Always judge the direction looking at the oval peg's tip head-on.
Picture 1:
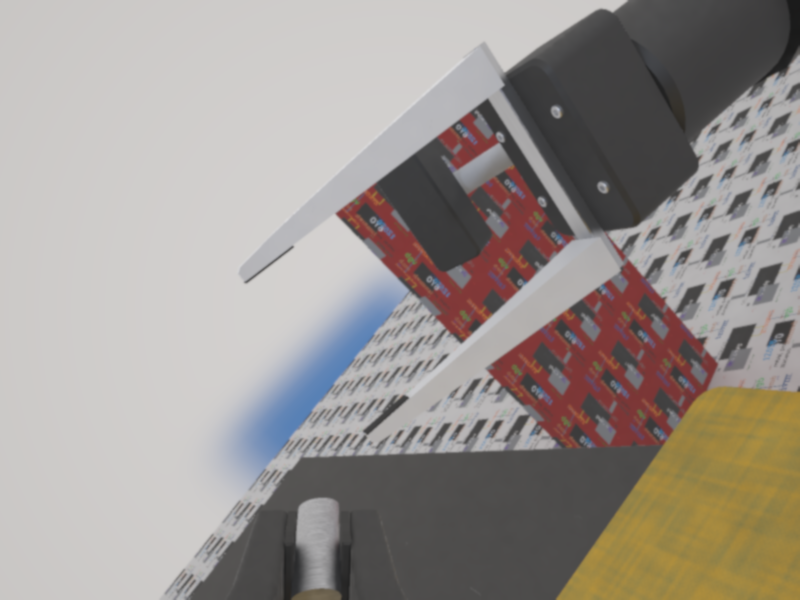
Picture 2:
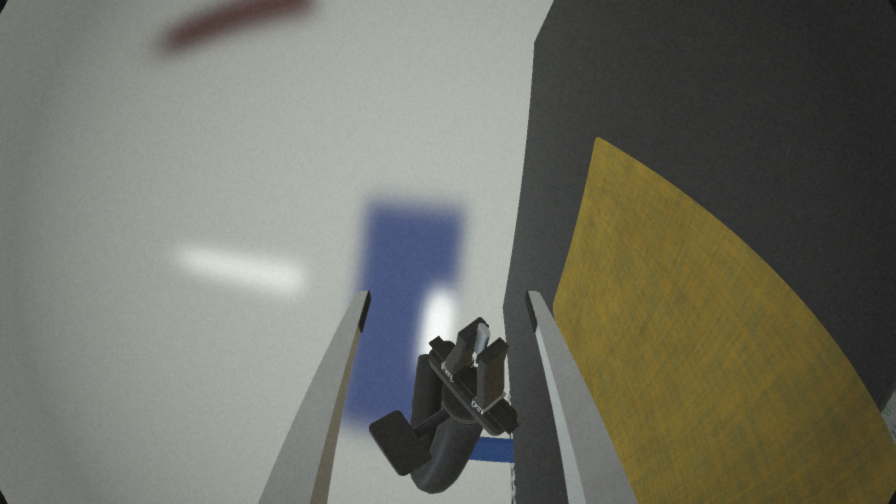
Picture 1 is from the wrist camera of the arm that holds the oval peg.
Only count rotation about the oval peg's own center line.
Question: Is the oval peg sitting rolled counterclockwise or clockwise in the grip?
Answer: Clockwise
